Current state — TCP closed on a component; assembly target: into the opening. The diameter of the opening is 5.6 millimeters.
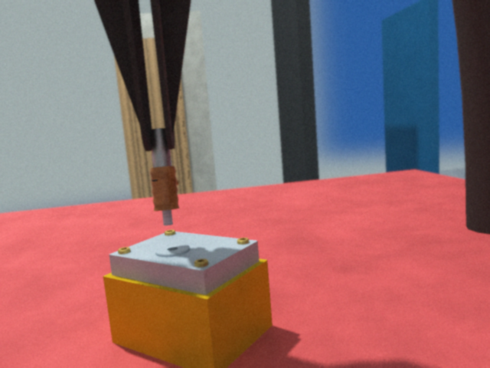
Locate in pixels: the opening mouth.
(172, 248)

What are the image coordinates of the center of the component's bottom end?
(168, 225)

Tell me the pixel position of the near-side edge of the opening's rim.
(172, 250)

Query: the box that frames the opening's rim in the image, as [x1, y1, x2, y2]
[167, 246, 178, 250]

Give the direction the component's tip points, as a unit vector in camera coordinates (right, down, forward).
[0.10, 1.00, 0.01]

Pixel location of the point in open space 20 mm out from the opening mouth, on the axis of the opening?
(168, 210)

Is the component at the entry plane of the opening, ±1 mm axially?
no

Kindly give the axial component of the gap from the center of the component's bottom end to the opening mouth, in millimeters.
12 mm

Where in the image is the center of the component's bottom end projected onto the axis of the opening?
(170, 226)

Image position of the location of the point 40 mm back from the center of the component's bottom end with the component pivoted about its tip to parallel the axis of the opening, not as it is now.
(159, 146)

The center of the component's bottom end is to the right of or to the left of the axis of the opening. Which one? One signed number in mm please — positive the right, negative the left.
-1

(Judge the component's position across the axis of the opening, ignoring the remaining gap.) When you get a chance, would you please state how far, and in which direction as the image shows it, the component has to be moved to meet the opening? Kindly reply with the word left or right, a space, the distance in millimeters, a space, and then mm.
right 1 mm

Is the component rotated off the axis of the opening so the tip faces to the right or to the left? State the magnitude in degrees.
left, 1°

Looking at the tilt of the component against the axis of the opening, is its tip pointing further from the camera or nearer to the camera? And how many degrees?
nearer, 9°
